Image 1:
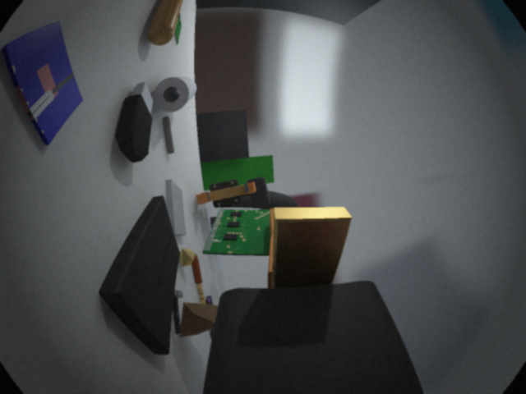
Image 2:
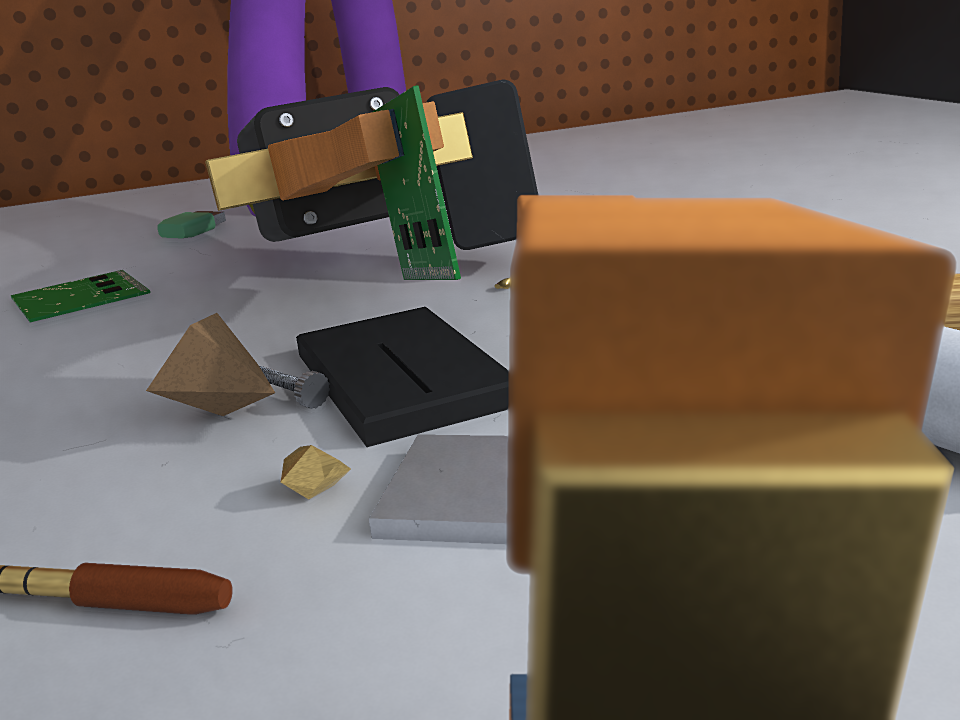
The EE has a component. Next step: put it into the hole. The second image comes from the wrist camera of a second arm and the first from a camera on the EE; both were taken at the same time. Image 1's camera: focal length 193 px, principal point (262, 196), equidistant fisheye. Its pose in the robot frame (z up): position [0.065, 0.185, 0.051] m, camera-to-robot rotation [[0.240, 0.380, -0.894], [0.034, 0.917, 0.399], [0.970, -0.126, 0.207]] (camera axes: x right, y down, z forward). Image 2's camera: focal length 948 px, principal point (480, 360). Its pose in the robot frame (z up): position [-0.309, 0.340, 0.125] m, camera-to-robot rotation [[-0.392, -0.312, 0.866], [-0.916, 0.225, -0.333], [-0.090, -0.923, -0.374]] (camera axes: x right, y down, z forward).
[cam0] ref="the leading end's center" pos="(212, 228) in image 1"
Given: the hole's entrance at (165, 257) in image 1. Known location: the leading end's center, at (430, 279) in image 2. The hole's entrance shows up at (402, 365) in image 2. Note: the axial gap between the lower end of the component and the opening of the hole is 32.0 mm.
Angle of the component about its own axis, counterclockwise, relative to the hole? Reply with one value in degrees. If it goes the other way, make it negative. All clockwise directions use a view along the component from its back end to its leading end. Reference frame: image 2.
1
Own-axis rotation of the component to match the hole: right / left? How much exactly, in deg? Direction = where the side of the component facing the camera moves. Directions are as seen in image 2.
Left, 1°
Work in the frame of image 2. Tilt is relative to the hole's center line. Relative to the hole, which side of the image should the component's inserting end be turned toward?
Left
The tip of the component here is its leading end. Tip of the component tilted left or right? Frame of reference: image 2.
Right
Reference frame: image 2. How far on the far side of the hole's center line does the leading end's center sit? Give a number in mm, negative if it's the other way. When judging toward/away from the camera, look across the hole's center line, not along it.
-12.2
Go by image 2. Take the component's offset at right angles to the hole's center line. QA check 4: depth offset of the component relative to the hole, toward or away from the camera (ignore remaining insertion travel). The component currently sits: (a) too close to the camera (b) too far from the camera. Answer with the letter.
a
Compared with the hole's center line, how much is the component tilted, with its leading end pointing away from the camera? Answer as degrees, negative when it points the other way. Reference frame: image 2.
-13
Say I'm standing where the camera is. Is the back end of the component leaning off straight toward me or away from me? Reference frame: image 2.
Away
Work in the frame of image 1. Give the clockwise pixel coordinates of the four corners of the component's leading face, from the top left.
(219, 209), (219, 211), (202, 253), (202, 251)
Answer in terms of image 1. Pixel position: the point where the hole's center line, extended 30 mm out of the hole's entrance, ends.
(211, 252)
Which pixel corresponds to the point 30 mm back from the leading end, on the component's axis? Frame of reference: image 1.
(257, 228)
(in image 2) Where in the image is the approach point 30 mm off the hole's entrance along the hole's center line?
(391, 279)
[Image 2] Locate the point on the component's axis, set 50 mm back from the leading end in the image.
(393, 115)
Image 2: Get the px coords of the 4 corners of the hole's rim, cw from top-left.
(377, 343), (382, 342), (432, 391), (426, 392)
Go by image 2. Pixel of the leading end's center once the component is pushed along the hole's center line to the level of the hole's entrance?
(441, 375)
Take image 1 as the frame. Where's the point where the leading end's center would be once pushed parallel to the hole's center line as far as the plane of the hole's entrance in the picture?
(166, 233)
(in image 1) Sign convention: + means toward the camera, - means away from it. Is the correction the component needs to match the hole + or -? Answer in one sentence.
The correction is +.
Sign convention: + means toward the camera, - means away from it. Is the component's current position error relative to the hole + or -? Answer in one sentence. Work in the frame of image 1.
The error is -.
